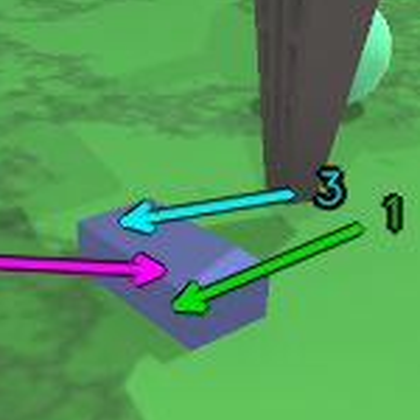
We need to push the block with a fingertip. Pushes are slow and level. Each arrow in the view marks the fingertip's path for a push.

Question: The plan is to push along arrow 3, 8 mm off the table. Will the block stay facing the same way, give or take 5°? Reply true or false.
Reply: false

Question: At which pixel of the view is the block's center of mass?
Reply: [169, 267]

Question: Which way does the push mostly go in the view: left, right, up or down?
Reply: left
